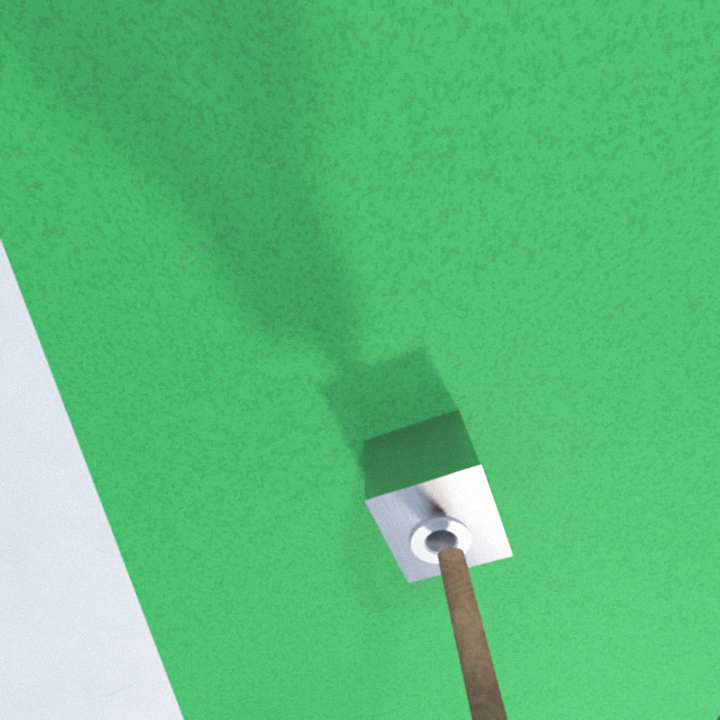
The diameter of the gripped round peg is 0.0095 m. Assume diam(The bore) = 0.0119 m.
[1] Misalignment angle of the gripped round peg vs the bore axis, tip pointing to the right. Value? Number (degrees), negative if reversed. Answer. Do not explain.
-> -1

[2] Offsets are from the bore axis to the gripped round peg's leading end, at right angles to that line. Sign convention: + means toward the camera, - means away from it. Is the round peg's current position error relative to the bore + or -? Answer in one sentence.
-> The error is +.

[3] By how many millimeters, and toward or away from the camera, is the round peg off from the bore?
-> 3.6 mm toward the camera.

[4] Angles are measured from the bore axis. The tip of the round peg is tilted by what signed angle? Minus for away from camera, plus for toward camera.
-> +15°

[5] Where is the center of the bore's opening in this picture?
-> [441, 542]

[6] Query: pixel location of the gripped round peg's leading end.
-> [450, 553]

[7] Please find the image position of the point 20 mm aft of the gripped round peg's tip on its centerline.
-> [465, 616]

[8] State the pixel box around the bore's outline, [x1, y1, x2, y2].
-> [425, 531, 456, 553]

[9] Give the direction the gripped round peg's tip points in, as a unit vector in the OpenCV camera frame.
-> [-0.07, -0.64, 0.76]

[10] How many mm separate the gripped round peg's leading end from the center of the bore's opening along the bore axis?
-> 8.2 mm

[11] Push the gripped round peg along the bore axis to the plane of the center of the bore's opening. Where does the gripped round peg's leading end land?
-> [446, 535]

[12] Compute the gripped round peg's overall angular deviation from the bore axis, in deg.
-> 15
